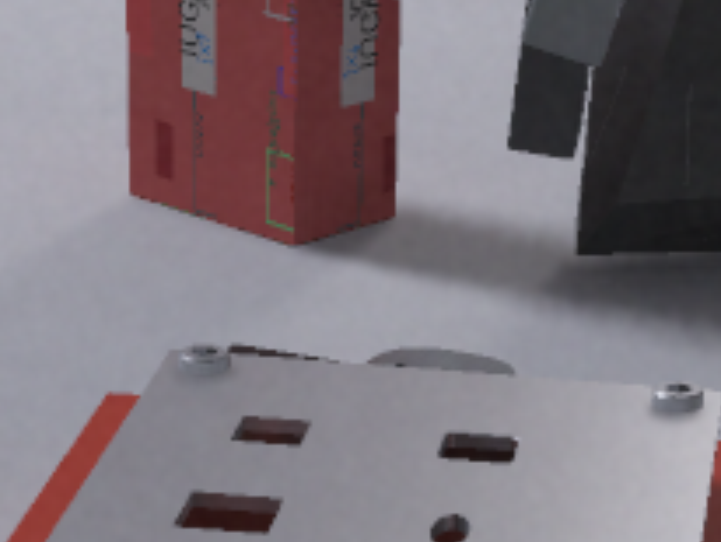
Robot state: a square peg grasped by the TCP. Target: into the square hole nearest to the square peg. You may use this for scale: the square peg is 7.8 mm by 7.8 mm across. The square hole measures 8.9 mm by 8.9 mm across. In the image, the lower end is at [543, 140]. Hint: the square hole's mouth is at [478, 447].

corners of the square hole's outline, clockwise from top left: [447, 431], [519, 437], [511, 463], [437, 457]
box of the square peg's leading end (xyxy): [506, 119, 581, 161]
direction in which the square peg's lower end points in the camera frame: [-0.11, 0.77, 0.63]
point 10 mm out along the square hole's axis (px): [482, 367]

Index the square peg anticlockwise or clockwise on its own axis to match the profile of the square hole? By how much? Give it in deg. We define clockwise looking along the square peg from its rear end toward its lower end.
0°
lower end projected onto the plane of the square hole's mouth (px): [529, 443]

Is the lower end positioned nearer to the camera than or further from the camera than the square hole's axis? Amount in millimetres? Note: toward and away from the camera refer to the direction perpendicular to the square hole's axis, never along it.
1.9 mm further
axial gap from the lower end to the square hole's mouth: 37.0 mm

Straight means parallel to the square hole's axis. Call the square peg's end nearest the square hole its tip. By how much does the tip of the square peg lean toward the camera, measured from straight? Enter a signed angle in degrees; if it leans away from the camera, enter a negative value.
-12°
